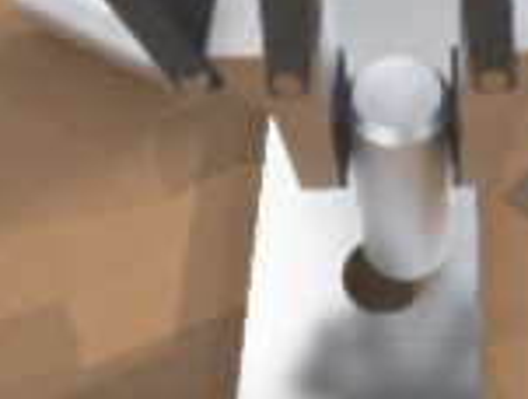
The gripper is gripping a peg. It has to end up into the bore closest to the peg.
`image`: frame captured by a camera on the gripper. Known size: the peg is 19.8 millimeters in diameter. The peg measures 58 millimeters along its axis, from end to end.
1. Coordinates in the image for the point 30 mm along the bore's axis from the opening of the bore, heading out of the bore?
(375, 211)
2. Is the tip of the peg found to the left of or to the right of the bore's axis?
Right
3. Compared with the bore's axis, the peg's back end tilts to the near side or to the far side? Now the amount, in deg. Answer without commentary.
0°
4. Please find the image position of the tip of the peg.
(406, 245)
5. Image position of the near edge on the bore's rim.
(388, 313)
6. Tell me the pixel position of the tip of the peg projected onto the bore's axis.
(383, 266)
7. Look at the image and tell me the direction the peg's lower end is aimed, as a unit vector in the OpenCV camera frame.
[0.02, 0.48, 0.88]
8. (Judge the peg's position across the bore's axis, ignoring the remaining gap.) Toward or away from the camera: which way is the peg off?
Away from the camera
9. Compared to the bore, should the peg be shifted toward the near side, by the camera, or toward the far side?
Toward the near side, 5 mm.
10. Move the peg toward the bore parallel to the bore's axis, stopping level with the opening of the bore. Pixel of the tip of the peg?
(407, 253)
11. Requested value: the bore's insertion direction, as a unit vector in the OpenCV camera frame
[0.03, 0.47, 0.88]
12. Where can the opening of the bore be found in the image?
(384, 274)
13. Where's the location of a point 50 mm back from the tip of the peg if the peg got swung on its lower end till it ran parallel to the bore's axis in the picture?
(396, 120)
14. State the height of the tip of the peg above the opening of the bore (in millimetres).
4 mm
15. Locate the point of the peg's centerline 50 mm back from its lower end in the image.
(398, 118)
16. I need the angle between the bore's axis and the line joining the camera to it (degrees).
26°
